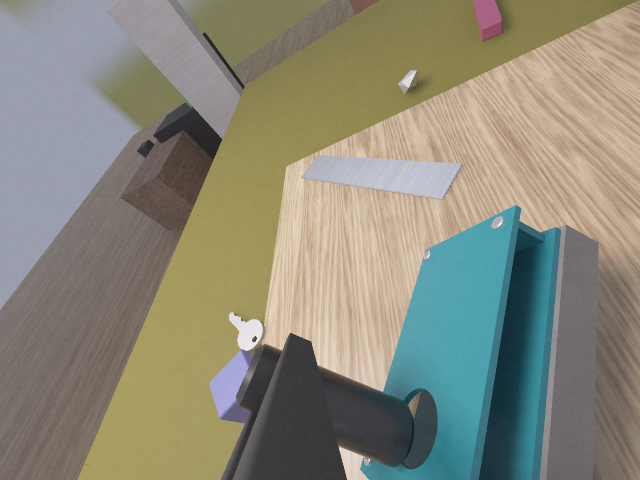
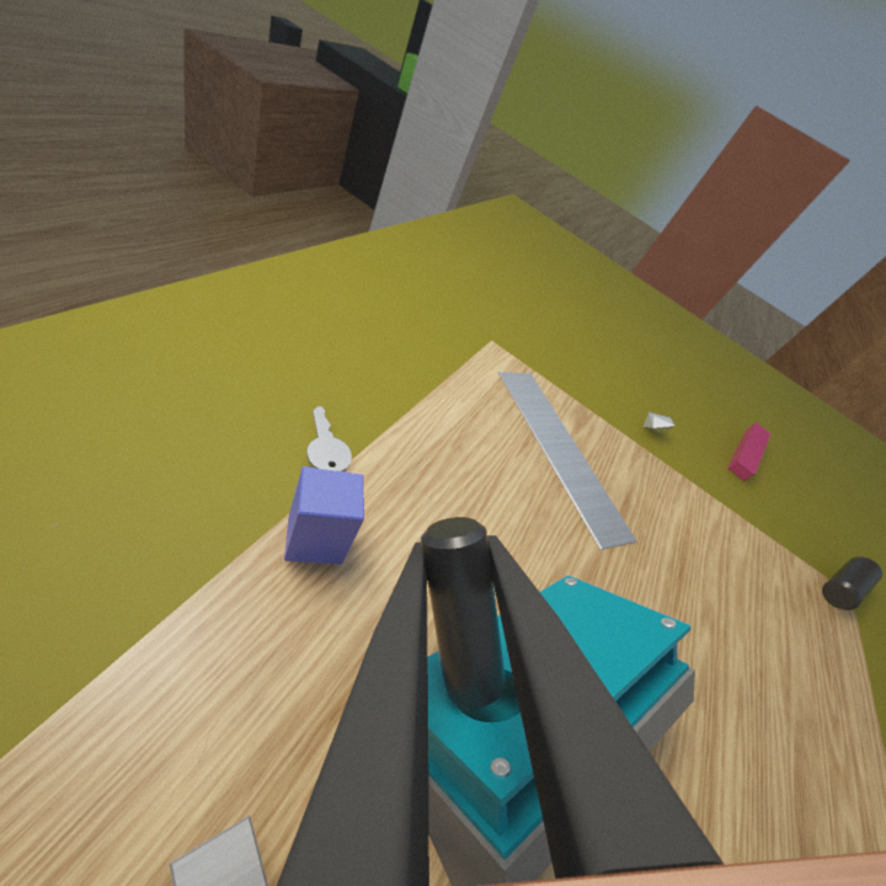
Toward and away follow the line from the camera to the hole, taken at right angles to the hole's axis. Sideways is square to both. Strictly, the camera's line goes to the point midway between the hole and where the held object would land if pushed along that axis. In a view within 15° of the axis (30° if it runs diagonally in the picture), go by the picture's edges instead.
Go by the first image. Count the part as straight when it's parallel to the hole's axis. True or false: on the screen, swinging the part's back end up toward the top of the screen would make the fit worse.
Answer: False
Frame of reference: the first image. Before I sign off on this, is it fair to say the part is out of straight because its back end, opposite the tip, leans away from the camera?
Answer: Yes
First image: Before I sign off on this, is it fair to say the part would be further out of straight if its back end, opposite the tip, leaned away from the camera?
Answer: Yes
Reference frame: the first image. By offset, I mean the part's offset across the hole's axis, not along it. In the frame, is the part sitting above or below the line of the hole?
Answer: Below
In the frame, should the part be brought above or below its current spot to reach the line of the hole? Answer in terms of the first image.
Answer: Above
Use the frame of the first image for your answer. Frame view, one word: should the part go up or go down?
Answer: up
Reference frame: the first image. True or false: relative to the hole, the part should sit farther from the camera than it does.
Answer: False
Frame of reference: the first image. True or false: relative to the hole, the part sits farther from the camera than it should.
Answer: True
